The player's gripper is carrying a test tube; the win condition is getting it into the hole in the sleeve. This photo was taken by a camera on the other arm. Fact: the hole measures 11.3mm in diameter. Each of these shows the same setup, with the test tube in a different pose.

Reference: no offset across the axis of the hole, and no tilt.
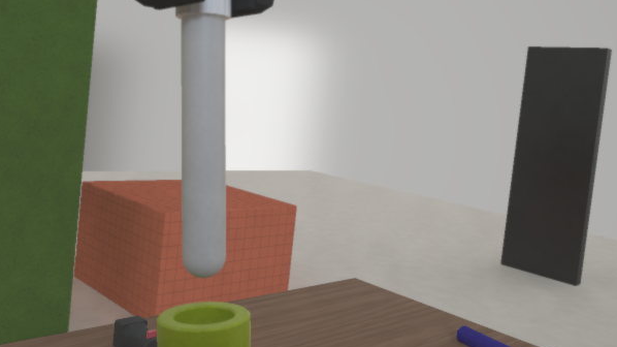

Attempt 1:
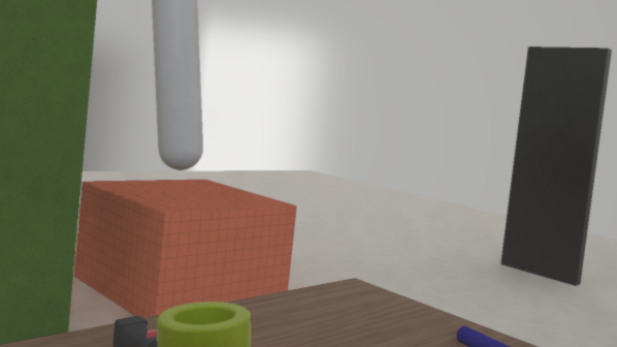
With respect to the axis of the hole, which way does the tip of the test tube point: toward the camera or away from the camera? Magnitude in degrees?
Away, 1 degree
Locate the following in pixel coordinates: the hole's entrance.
x=204, y=314

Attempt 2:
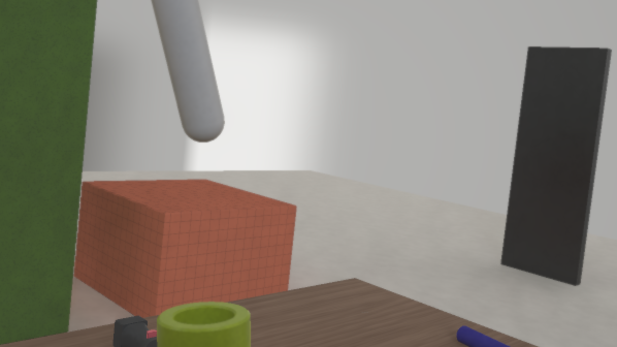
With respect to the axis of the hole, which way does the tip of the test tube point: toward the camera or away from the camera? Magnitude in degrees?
Away, 15 degrees
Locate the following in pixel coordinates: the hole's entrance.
x=204, y=314

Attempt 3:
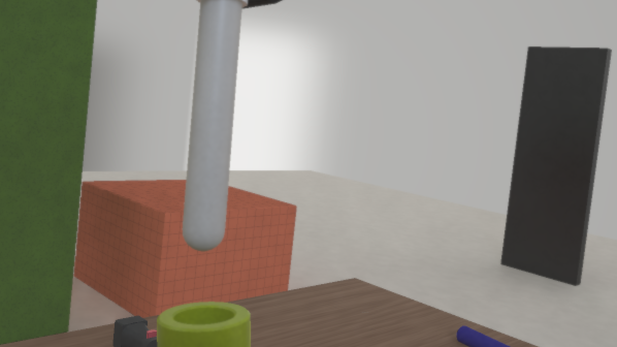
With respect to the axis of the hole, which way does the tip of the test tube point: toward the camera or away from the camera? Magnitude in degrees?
Toward, 3 degrees
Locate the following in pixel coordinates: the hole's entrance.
x=204, y=314

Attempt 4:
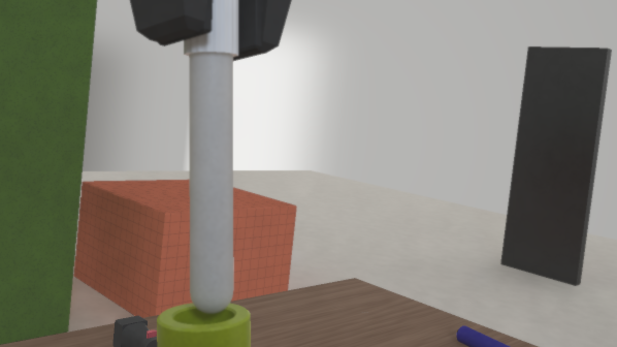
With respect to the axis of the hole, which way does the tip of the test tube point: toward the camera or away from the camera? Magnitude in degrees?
0 degrees
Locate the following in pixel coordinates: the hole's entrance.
x=204, y=314
